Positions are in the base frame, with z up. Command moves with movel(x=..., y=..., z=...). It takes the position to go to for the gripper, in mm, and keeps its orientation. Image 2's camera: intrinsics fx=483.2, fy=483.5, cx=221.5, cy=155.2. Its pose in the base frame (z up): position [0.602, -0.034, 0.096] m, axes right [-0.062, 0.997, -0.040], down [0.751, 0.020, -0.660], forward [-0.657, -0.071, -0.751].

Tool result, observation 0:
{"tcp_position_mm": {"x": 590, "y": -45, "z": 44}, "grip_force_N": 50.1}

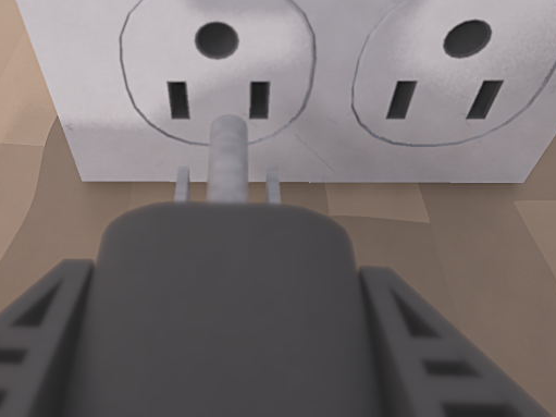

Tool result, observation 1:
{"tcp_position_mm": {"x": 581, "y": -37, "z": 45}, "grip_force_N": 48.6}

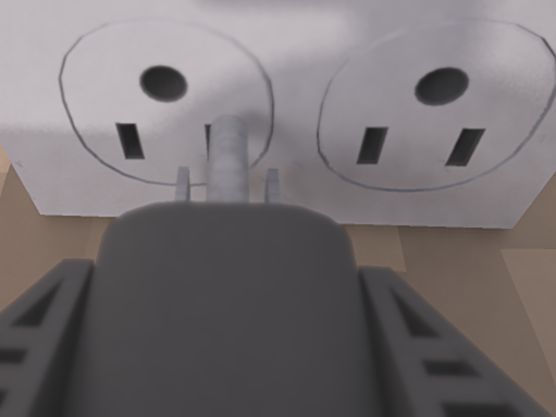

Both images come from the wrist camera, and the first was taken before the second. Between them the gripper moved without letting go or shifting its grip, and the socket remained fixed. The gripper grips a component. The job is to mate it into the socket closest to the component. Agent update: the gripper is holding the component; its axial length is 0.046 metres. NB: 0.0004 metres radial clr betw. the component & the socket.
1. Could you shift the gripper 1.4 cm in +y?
movel(x=581, y=-23, z=45)
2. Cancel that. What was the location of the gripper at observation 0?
{"x": 590, "y": -45, "z": 44}
